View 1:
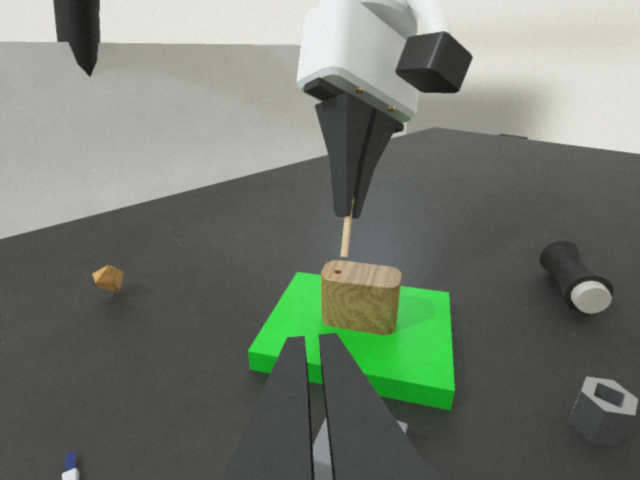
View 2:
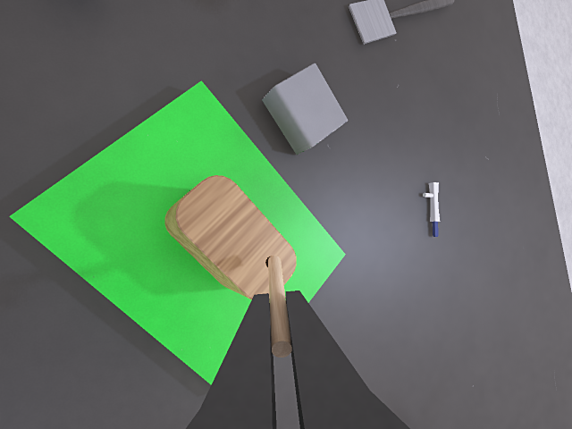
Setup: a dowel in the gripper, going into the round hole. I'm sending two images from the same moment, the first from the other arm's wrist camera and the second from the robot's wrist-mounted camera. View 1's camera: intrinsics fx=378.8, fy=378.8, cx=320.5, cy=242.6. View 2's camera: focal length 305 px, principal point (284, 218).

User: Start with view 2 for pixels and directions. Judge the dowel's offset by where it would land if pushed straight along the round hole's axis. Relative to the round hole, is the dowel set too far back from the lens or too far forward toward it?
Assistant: Too far forward toward the lens, 4.3 mm.

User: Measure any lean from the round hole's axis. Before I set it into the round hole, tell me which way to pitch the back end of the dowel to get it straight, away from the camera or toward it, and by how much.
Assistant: Away from the camera by 19°

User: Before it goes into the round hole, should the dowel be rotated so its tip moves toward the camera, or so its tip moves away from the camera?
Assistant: It should be rotated so its tip moves toward the camera.

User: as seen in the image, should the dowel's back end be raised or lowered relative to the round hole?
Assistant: it should be raised.

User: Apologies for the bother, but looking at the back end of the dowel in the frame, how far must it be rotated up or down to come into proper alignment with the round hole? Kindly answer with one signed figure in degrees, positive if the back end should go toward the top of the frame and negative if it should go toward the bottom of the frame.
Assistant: +26°
